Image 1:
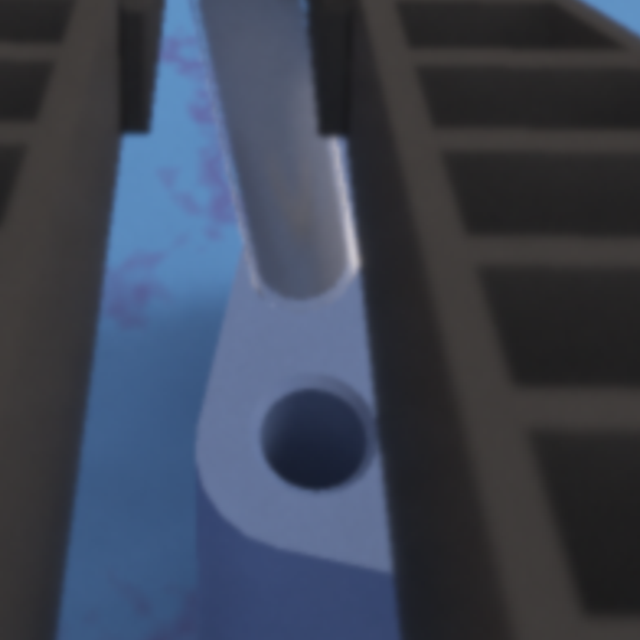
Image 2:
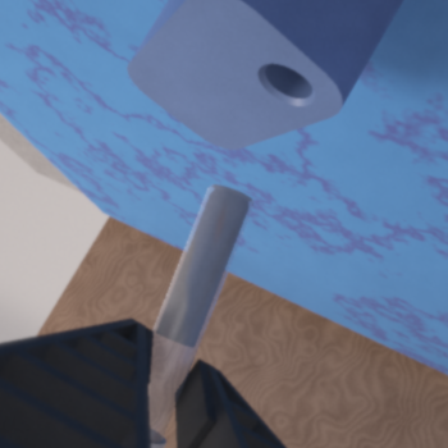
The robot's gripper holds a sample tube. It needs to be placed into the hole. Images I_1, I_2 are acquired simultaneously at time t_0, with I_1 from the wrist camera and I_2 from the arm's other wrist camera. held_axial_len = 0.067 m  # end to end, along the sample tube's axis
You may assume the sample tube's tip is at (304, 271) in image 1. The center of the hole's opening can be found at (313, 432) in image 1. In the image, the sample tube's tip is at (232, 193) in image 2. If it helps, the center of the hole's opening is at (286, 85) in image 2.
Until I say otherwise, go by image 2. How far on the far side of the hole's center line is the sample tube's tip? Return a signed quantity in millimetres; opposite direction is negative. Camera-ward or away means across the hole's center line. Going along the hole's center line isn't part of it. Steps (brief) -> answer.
Image 2: leading end at (232, 193), hole at (286, 85)
Image 1: leading end at (304, 271), hole at (313, 432)
Let g be the gap along the axis, d the offset away from image 2's camera, and s the offset to the right in image 2
s ≈ 2.0 mm
In image 2 it looks 25.8 mm out along the axis: 0.88 g + 0.48 d = 25.8
In image 1 it looks 15.2 mm out along the axis: 0.52 g + 0.83 d - 0.2 s = 15.2
Solving: g = 29.0 mm, d = 0.6 mm
So: 0.6
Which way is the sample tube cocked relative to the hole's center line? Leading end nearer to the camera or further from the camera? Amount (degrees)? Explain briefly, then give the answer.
If it were straight, the sample tube would be seen about 72° from end-on
It's seen about 79° from end-on
Its tail end leans 79 - 72 = 7° further from the camera, so its leading end points nearer to the camera
So: nearer, 7 degrees
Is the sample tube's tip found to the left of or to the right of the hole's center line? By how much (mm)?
right, 2.0 mm
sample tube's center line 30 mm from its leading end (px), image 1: (260, 52)
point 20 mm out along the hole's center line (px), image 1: (320, 326)
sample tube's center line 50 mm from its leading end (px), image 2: (154, 391)
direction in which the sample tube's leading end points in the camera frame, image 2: [0.36, -0.93, -0.01]
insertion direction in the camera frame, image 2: [0.51, -0.86, 0.10]
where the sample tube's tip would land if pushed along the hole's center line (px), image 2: (292, 90)
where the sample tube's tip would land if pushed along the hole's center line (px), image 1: (296, 431)
